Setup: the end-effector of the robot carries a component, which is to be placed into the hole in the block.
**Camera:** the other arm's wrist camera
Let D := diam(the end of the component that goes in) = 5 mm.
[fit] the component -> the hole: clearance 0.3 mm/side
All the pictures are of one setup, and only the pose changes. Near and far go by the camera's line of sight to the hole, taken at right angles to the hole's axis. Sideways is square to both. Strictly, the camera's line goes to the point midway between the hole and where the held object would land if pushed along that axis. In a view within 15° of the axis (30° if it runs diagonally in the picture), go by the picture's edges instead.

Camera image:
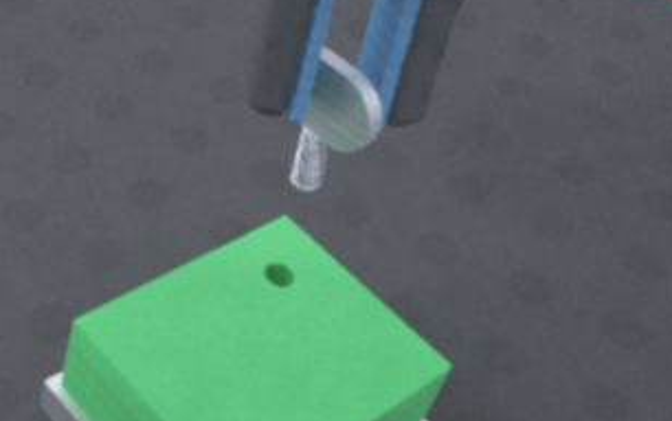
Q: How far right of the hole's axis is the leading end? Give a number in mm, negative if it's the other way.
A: -1.4
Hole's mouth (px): (280, 274)
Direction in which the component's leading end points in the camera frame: [-0.11, 0.77, 0.63]
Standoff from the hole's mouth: 27.1 mm

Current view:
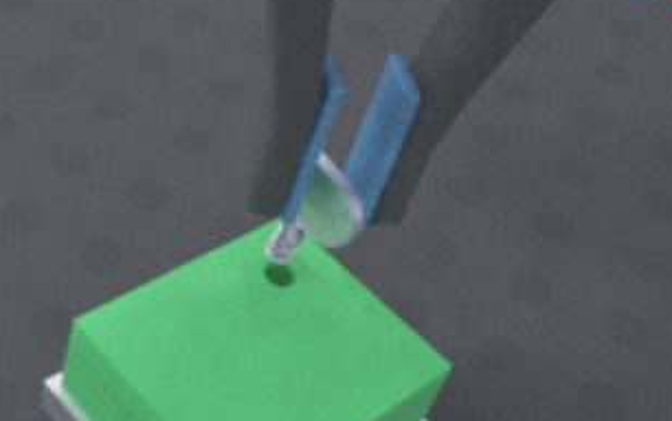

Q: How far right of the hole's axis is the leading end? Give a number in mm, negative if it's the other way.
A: -1.7
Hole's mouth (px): (280, 274)
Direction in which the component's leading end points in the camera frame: [-0.30, 0.65, 0.70]
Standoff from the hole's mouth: 1.0 mm

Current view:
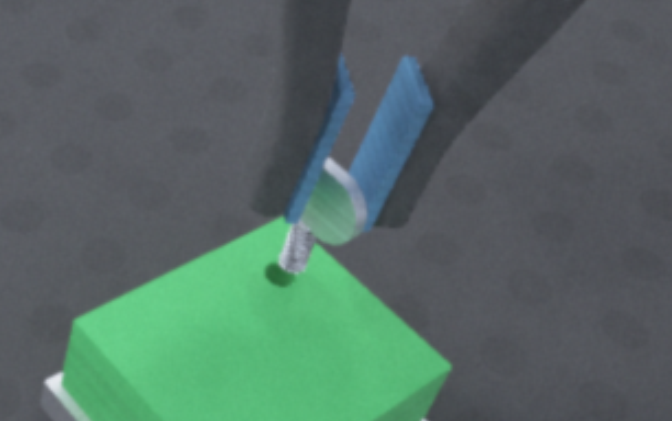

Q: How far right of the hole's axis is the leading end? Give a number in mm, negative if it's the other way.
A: 1.3
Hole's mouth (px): (280, 274)
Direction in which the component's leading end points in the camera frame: [-0.18, 0.76, 0.62]
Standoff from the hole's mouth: 2.7 mm

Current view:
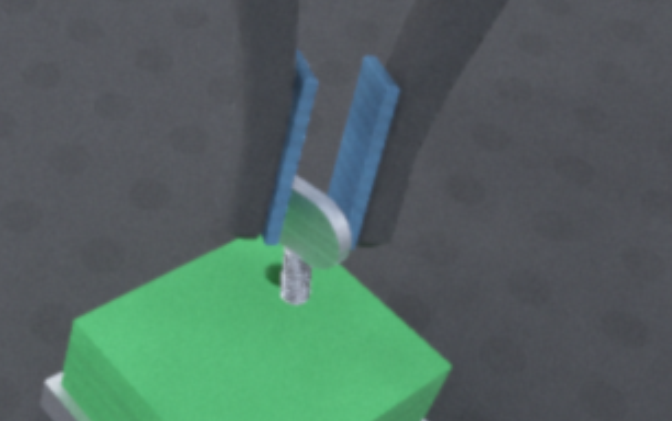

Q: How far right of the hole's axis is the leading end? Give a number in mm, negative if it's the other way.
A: 3.7
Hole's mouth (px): (280, 274)
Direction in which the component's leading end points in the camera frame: [0.02, 0.81, 0.59]
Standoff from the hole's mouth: 4.6 mm
